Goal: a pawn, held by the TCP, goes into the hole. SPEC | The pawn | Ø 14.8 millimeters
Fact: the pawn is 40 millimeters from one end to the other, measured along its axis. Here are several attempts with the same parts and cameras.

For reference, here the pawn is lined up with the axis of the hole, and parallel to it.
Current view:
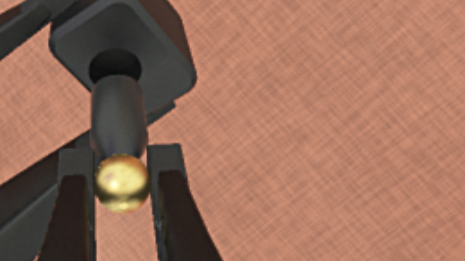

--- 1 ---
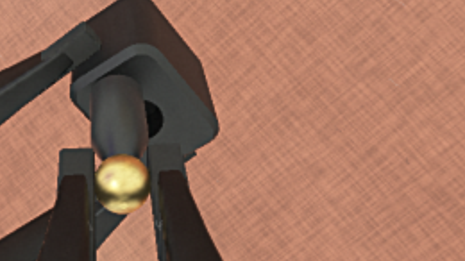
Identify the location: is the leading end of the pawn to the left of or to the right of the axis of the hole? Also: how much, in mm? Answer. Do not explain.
Left, 5.3 mm

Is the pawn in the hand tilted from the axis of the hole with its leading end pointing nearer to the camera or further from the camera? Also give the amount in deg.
Nearer, 2°

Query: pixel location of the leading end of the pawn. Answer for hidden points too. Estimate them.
(116, 94)

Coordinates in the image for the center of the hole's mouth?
(136, 120)

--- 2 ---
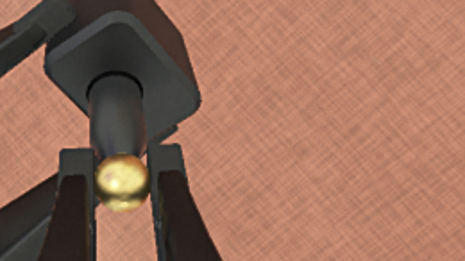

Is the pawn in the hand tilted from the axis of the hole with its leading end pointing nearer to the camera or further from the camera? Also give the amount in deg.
0°

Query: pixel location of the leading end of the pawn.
(114, 96)

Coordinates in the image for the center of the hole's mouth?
(114, 93)

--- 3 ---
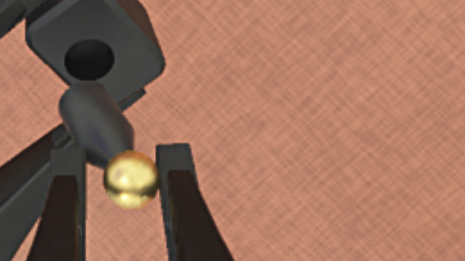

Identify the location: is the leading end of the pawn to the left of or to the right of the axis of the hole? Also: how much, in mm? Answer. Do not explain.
Left, 3.9 mm

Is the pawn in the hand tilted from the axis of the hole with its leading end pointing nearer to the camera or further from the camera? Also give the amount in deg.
Further, 1°

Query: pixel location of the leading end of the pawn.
(82, 102)

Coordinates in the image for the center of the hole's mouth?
(89, 60)

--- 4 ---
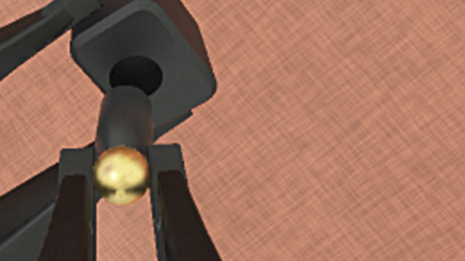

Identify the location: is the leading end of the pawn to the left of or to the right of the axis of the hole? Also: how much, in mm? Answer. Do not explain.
Left, 3.8 mm

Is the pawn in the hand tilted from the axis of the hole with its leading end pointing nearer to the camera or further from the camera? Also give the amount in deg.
Further, 12°

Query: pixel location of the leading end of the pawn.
(126, 108)

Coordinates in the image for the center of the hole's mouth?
(135, 78)
